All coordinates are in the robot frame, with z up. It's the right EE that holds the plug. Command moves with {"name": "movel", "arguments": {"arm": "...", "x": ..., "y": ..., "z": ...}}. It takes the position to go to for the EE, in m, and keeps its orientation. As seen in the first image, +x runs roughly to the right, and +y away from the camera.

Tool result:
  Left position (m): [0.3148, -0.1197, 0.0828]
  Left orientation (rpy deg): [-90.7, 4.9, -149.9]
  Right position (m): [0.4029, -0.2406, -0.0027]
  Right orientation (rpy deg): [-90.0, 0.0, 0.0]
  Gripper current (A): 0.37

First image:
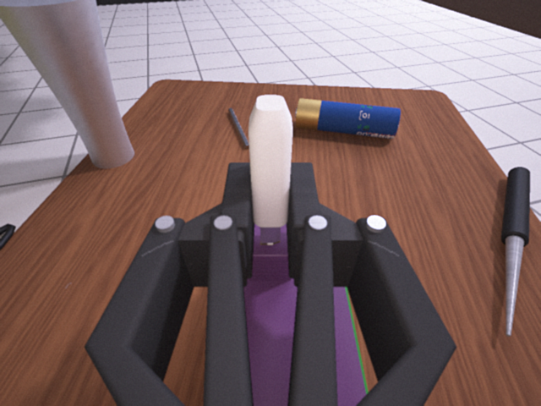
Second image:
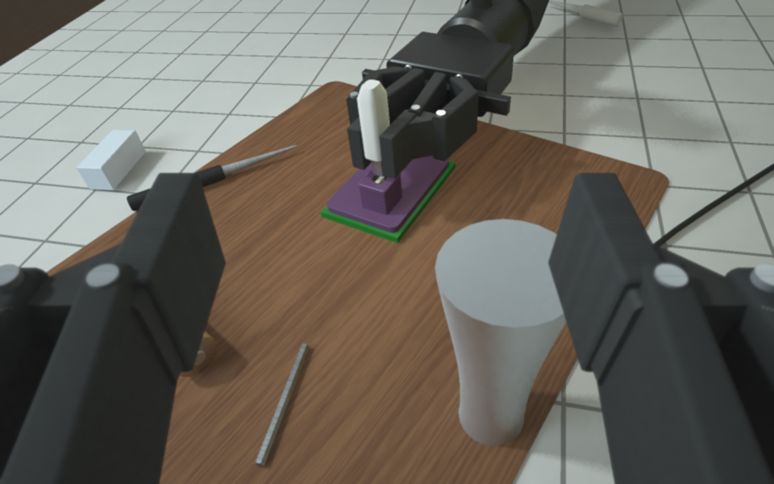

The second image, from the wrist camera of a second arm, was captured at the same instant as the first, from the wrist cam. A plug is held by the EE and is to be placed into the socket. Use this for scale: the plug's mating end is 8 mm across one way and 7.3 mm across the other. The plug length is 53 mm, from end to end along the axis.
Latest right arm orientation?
[-90.0, 0.0, 0.0]
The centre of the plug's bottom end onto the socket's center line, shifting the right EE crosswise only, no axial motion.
{"name": "movel", "arguments": {"arm": "right", "x": 0.4028, "y": -0.2384, "z": -0.0027}}
